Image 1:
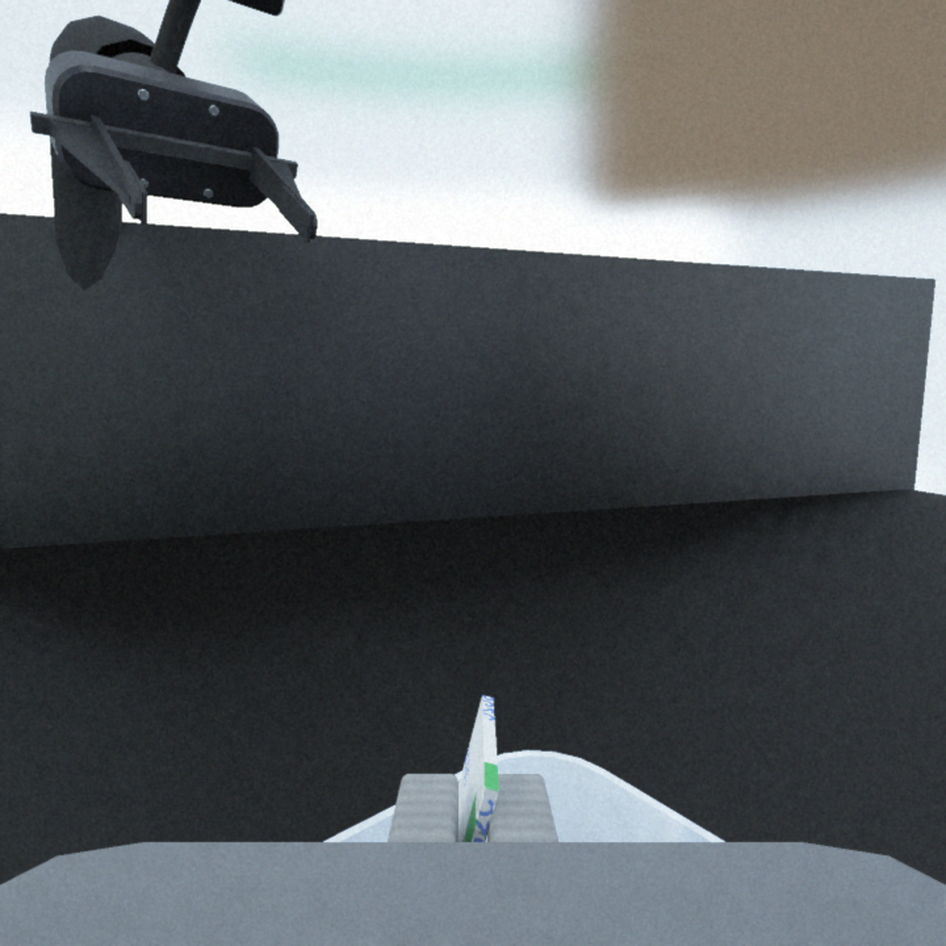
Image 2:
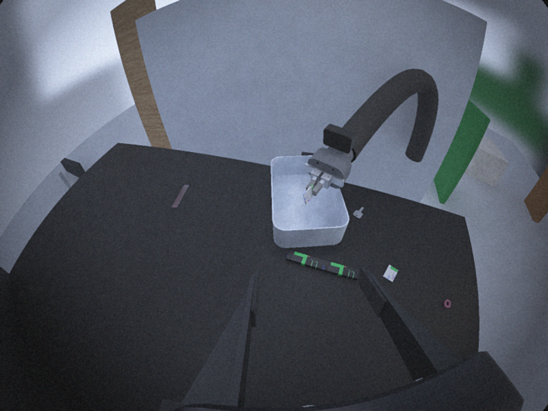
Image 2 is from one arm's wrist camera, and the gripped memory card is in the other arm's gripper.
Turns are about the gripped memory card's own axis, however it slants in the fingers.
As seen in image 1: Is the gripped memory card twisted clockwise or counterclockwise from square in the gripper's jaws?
Clockwise
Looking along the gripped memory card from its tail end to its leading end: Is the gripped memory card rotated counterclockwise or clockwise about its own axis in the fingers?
Clockwise
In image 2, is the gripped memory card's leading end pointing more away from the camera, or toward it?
Toward
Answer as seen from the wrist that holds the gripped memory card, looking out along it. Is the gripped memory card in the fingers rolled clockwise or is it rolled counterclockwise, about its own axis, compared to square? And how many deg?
Clockwise, 14°
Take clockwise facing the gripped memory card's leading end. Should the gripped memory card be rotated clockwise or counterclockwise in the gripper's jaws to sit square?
Clockwise
